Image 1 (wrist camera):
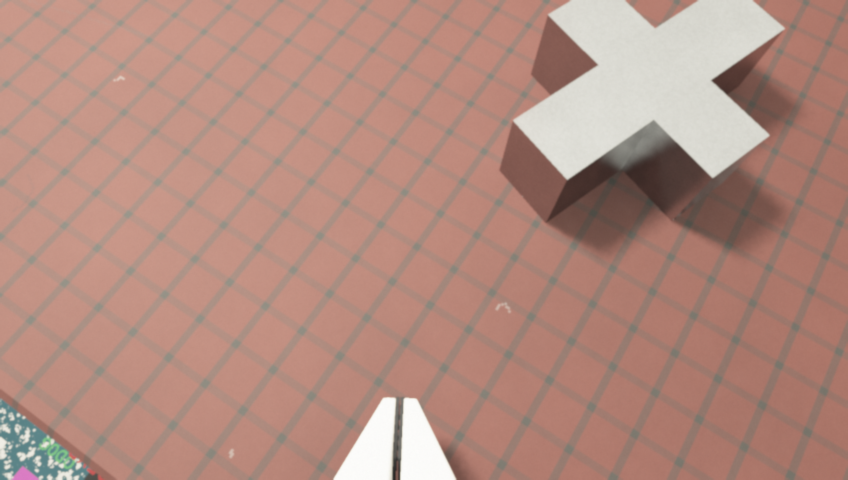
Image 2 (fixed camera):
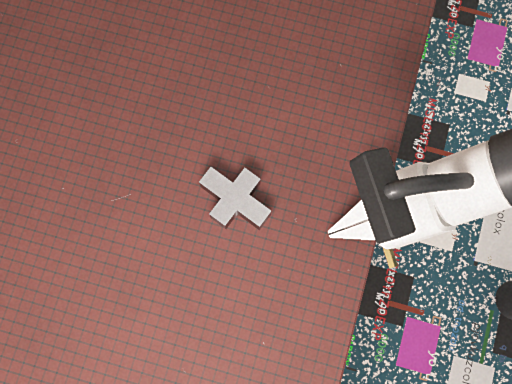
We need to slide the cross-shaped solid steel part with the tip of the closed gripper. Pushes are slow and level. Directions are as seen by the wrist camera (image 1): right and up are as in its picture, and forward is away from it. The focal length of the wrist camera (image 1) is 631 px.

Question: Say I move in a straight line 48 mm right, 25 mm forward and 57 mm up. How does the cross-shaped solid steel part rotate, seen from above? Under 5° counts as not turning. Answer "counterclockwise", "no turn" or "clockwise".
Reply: no turn
